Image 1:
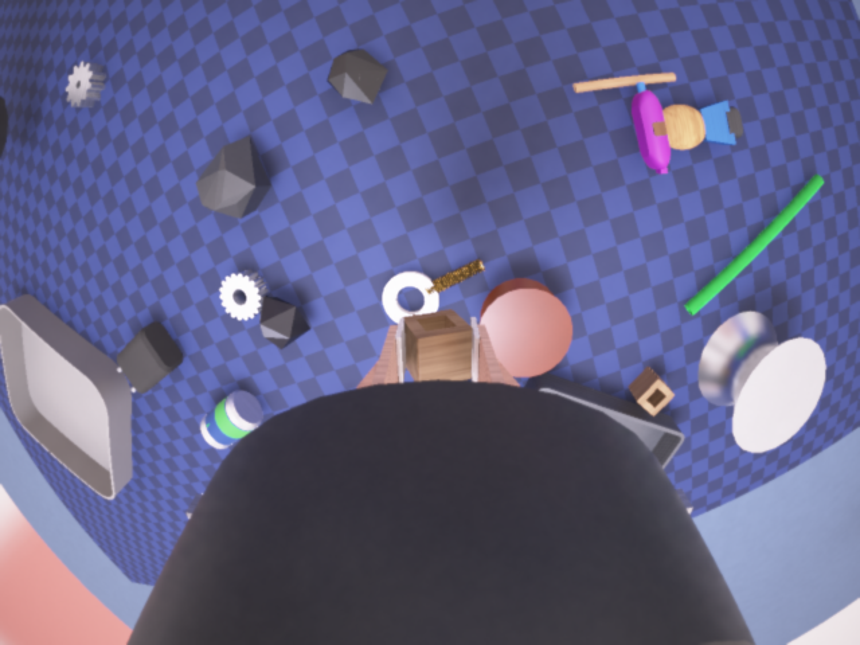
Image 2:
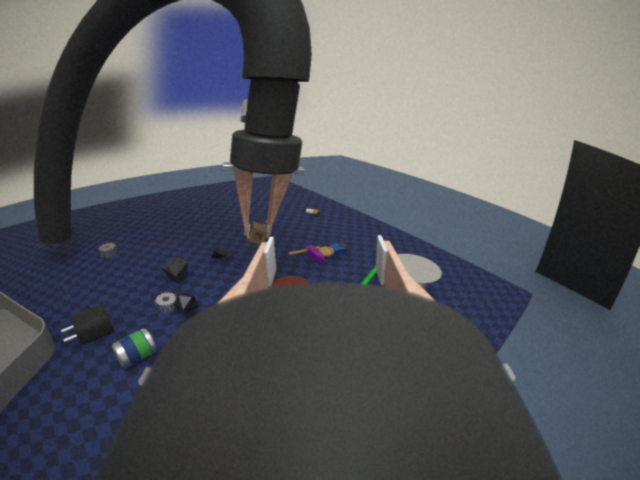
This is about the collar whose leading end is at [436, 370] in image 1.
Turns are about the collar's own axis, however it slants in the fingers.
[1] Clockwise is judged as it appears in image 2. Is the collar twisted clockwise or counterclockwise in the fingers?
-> Clockwise

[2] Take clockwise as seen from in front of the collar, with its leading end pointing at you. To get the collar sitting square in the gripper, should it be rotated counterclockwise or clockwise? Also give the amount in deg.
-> 20° counterclockwise

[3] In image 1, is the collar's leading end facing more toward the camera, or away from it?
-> Away

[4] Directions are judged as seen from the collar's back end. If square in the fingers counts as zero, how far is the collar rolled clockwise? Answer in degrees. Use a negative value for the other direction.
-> -20

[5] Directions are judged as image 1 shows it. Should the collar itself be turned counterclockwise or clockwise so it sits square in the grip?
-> Clockwise
